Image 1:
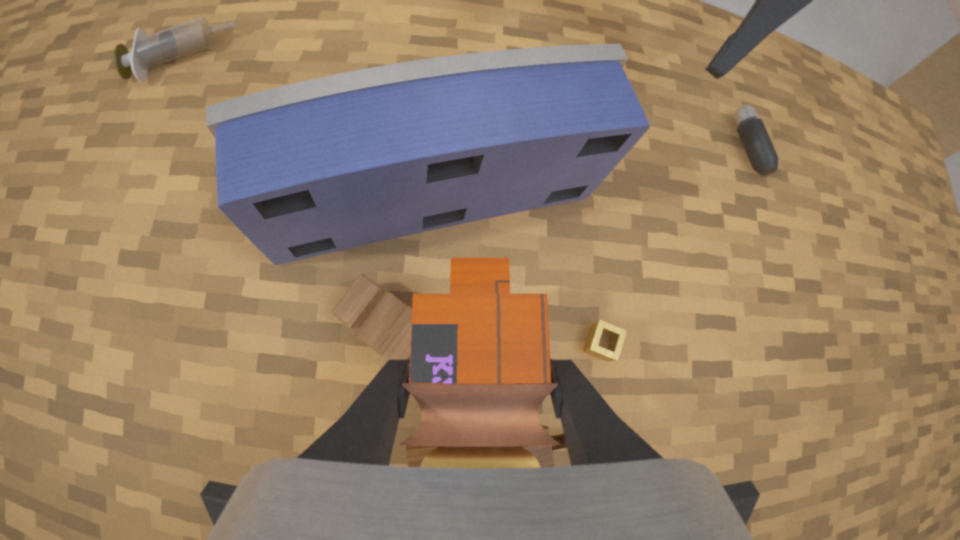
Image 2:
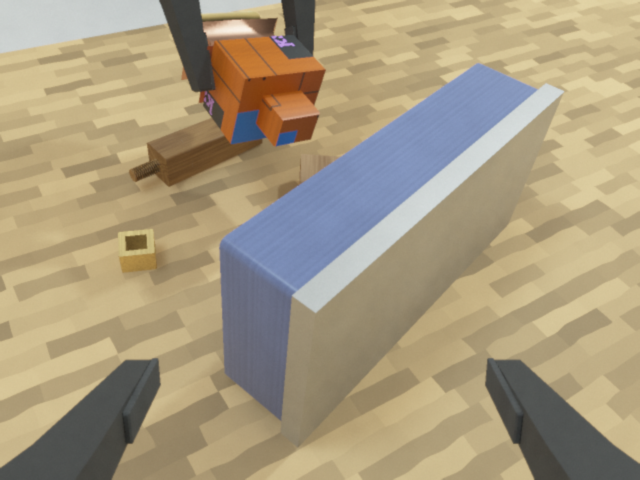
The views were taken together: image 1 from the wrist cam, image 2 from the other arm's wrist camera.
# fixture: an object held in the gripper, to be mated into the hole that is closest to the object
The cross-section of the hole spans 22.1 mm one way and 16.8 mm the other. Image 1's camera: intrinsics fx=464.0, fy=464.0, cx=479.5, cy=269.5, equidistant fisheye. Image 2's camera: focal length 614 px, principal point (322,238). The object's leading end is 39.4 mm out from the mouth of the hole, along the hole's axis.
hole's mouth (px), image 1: (454,169)
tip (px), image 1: (480,265)
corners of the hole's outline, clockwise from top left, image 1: (427,164), (484,154), (478,173), (426,183)
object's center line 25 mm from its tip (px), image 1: (480,329)
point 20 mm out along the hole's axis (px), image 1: (467,215)
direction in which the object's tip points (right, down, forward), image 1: [0.00, -0.93, 0.38]
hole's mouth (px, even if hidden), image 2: (367,162)
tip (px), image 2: (297,130)
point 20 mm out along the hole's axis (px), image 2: (331,141)
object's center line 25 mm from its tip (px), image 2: (270,97)
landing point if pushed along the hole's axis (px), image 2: (365,169)
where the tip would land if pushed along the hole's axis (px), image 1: (454,173)
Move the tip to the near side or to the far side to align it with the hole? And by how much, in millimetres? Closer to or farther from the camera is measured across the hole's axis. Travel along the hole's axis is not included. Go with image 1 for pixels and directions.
3.8 mm to the near side
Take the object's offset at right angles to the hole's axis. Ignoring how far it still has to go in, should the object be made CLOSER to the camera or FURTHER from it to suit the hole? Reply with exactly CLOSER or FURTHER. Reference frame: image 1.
CLOSER
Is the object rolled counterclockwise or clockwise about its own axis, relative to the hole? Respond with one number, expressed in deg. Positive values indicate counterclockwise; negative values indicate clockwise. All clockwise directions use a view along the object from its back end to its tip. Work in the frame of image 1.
7
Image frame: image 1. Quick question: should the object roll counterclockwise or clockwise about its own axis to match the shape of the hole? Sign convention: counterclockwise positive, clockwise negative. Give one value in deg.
-7
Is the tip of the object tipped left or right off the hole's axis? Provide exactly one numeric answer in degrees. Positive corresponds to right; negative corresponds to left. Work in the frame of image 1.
14
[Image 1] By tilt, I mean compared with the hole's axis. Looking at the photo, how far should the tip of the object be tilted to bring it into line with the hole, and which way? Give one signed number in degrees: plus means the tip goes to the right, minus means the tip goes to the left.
-14°
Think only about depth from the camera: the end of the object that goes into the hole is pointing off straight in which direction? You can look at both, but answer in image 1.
Away from the camera
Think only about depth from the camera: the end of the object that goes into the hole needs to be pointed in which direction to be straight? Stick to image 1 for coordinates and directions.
Toward the camera
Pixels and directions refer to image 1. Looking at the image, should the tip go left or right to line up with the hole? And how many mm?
0.5 mm right
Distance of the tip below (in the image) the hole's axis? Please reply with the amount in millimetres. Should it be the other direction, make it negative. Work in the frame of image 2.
3.0
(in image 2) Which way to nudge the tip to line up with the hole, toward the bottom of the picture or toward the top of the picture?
up
